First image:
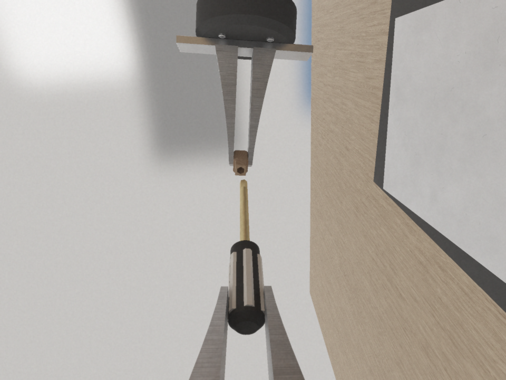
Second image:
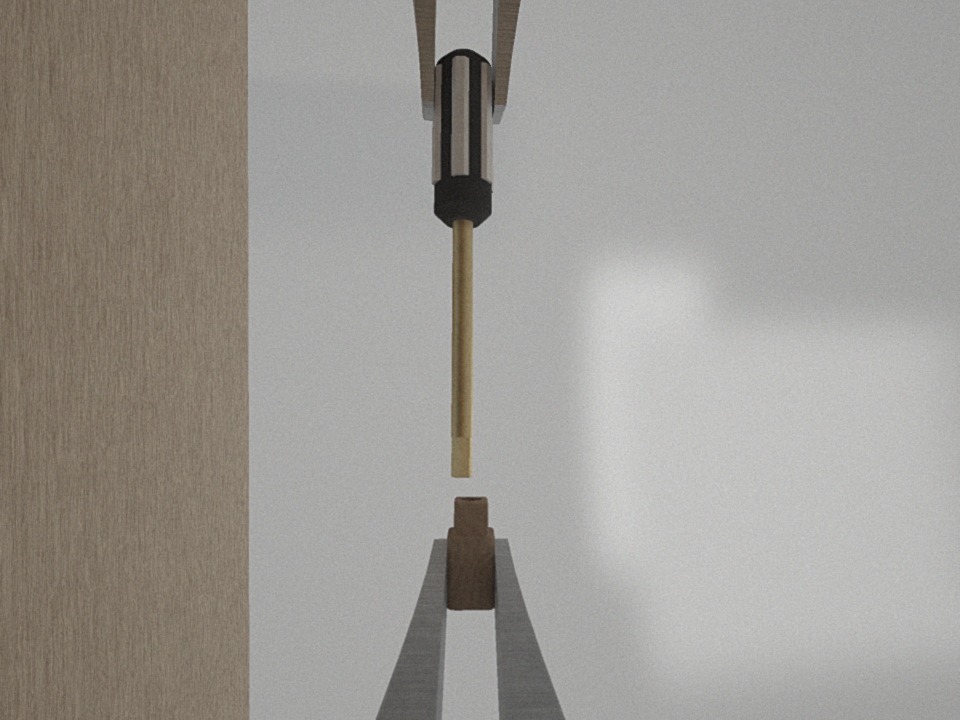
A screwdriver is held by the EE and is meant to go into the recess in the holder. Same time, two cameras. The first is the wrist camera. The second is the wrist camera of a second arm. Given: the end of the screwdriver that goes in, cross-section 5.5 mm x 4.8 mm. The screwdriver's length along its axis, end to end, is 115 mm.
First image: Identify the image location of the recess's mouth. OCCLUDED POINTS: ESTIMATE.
(240, 170)
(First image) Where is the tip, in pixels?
(243, 182)
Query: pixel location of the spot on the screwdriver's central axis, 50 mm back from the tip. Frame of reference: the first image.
(244, 226)
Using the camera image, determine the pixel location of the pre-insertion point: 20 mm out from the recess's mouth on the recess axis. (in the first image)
(240, 183)
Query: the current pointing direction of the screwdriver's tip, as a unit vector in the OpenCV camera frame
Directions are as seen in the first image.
[-0.04, -0.55, 0.84]
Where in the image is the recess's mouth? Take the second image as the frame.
(471, 499)
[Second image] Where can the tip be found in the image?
(461, 477)
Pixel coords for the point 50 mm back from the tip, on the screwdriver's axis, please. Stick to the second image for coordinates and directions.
(462, 284)
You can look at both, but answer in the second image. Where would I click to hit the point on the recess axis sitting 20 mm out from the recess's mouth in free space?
(471, 415)
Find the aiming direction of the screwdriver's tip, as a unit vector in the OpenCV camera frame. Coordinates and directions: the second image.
[0.00, 0.99, -0.14]
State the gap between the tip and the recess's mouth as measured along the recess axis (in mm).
4.2 mm
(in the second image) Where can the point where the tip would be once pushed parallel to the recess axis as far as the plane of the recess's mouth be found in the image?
(461, 494)
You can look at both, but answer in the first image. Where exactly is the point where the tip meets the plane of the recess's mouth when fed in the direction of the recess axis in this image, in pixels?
(243, 179)
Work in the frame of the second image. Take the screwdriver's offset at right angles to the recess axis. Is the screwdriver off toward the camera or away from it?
away
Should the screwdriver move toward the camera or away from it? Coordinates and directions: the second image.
toward
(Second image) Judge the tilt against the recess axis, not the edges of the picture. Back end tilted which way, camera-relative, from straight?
Away from the camera.
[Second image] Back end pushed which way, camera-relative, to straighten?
Toward the camera.
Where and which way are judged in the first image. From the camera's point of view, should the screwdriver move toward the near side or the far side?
Toward the near side.
